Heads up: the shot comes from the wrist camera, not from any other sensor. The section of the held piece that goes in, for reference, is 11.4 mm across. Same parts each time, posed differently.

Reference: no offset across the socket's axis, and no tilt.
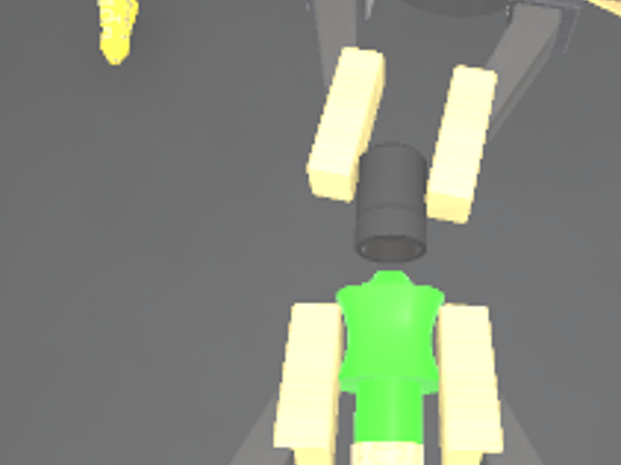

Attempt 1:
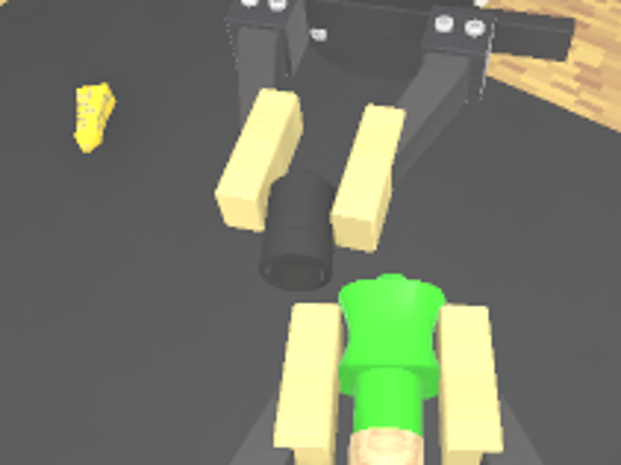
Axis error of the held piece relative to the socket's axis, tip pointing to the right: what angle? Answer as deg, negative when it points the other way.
1.1
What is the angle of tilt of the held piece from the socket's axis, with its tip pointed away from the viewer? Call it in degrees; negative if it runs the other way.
1.2

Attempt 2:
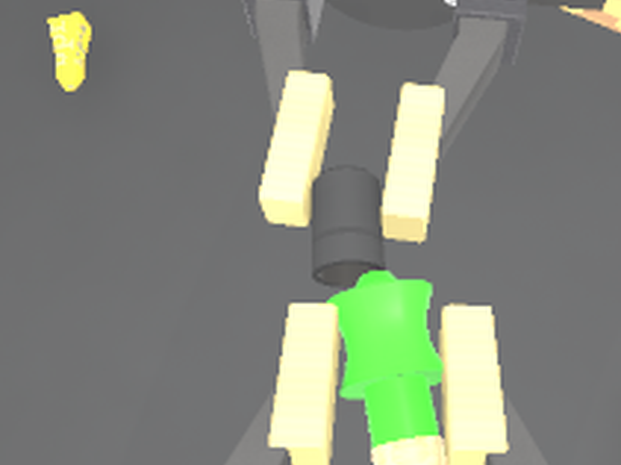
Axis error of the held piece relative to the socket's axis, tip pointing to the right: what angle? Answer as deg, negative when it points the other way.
-7.2
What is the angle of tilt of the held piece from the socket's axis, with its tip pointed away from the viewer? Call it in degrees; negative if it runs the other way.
0.2

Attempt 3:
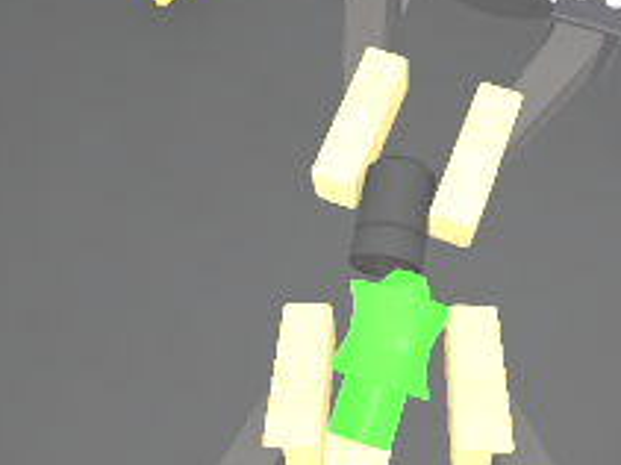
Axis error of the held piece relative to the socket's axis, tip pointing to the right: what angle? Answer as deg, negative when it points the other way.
8.0
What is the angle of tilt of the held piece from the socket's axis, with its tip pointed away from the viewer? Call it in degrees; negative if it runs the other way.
-7.7

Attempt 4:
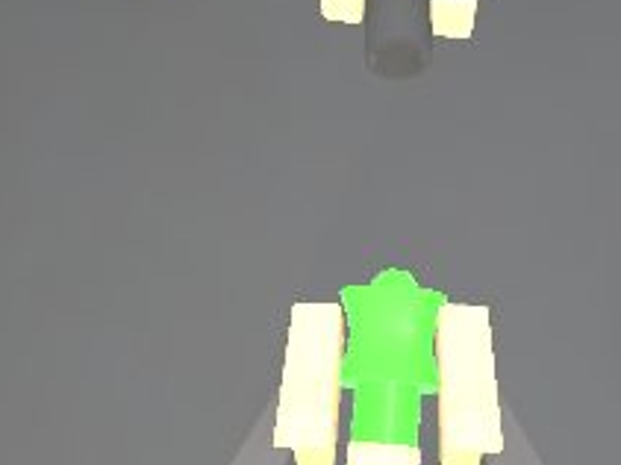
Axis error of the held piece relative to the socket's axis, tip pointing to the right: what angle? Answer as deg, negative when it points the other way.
4.6
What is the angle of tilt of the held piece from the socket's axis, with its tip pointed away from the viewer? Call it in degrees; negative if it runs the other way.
-1.1

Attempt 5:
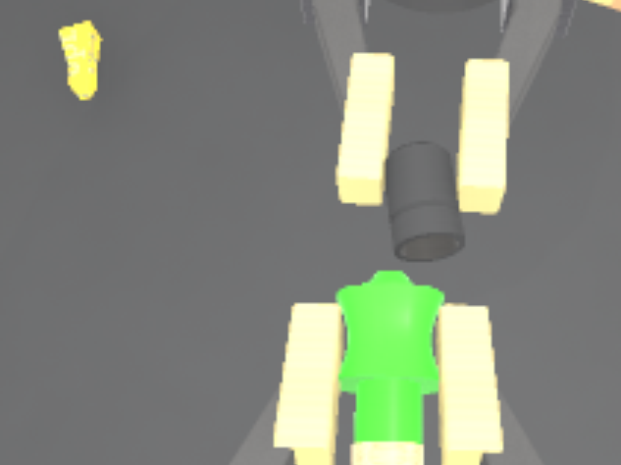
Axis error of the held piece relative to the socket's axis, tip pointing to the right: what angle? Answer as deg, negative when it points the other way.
7.5

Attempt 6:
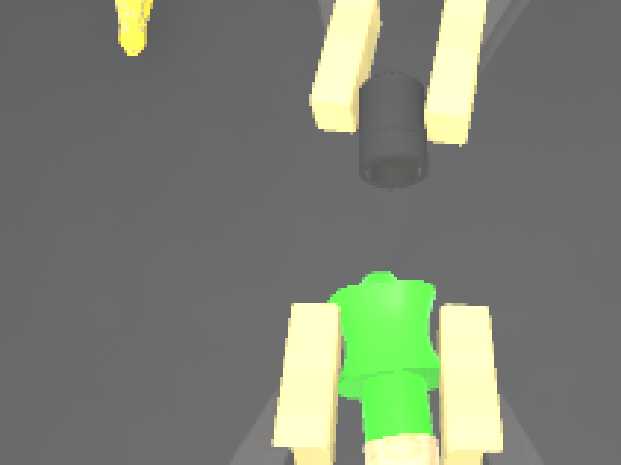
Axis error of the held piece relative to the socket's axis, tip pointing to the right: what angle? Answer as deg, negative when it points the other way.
-5.3
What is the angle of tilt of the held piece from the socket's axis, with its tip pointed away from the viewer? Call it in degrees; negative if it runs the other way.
5.3

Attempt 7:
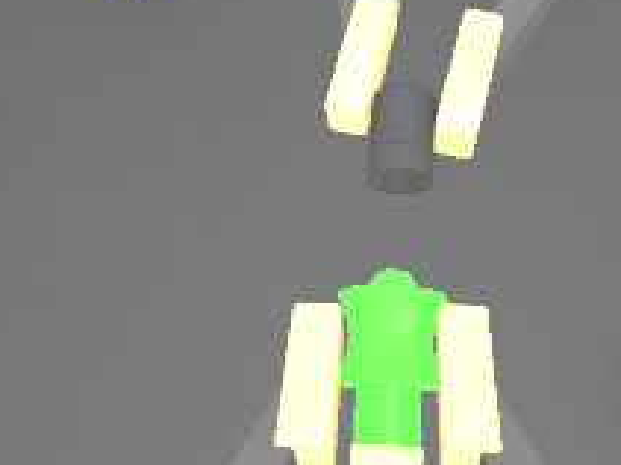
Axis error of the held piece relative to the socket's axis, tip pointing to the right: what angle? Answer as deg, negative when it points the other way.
0.0
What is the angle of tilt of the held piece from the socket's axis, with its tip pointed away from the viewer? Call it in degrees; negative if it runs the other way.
0.0
